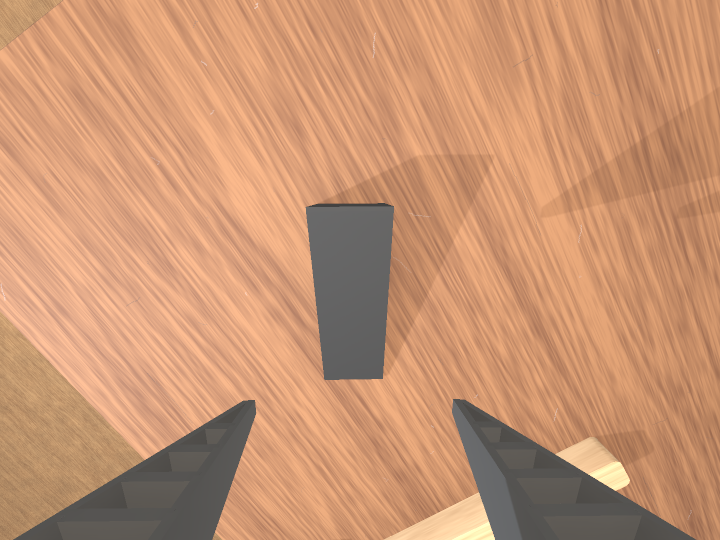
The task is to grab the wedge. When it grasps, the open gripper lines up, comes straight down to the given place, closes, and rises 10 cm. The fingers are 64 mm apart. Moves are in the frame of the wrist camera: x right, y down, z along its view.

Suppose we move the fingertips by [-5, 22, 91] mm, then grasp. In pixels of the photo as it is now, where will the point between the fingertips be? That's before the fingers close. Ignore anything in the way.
[348, 374]

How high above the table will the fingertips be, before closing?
13 mm

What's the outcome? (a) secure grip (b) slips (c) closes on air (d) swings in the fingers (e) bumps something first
c
